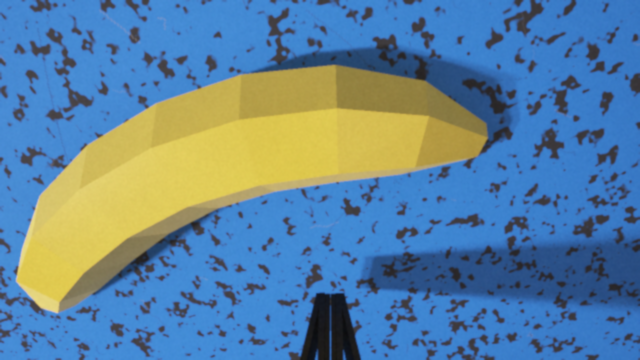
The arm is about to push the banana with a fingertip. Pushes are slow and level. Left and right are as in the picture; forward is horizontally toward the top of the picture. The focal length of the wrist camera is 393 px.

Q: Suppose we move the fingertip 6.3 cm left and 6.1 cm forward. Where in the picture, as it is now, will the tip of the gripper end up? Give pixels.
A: (88, 114)

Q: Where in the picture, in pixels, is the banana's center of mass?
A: (203, 178)

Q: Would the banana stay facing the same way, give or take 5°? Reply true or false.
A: false

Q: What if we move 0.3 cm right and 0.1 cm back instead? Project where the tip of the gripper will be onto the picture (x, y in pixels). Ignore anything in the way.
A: (340, 308)
